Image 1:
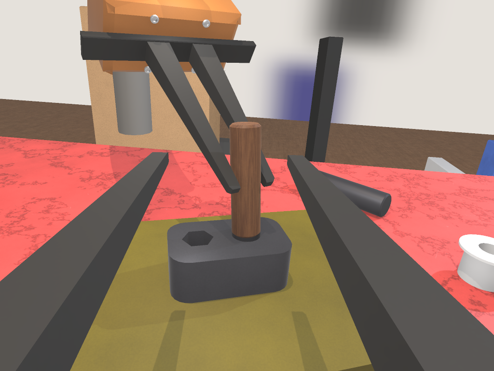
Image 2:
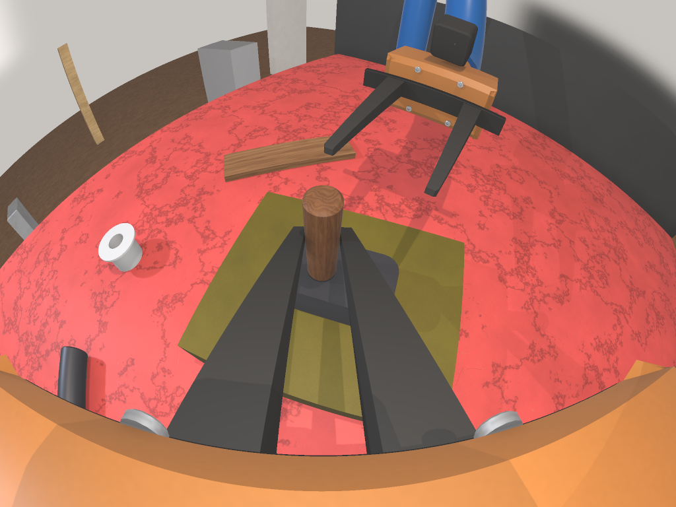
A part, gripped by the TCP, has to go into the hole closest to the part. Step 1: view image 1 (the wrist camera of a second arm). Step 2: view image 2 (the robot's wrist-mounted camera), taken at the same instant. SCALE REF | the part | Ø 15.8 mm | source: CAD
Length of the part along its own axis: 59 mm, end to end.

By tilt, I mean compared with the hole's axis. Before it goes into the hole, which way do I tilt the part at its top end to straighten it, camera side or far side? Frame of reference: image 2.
Far side

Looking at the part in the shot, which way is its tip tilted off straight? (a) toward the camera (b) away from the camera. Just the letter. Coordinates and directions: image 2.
b
